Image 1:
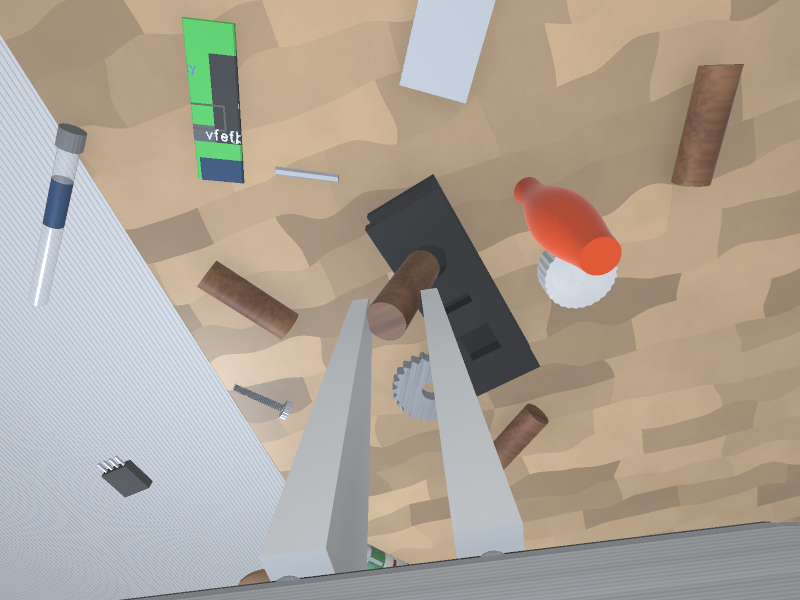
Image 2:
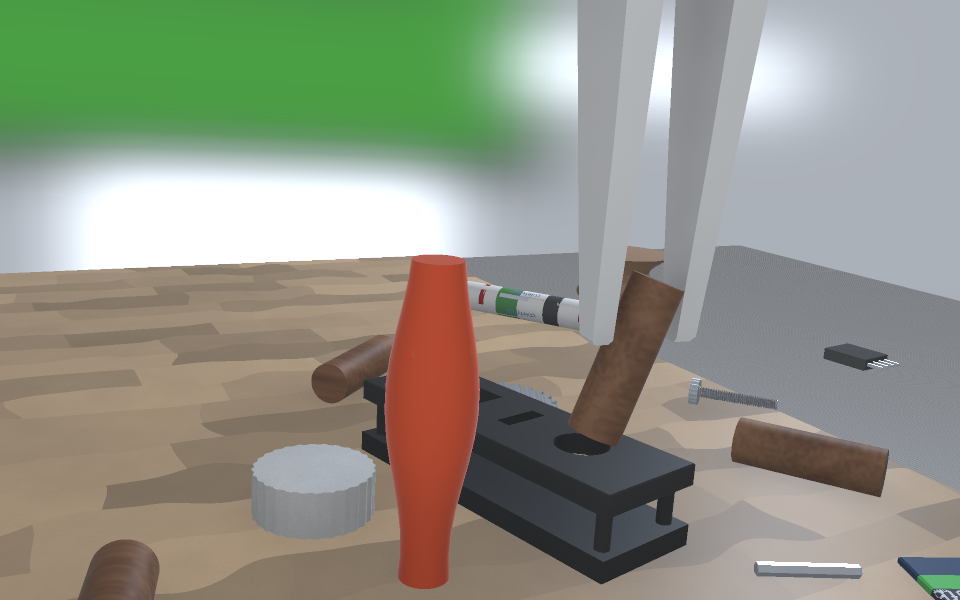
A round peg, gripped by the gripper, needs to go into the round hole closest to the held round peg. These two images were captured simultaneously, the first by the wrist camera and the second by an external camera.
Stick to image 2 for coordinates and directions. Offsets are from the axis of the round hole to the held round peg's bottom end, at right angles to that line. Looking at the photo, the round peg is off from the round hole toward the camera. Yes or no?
No
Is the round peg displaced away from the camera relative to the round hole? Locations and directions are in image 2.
Yes
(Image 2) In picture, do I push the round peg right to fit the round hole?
No
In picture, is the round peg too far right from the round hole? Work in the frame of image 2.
Yes
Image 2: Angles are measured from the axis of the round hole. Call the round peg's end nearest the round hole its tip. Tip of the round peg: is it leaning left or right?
Left.
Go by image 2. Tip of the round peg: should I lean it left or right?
Right.
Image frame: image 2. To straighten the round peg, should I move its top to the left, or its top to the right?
Top to the left
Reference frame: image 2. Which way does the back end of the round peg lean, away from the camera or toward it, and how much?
Away from the camera, 9 degrees.
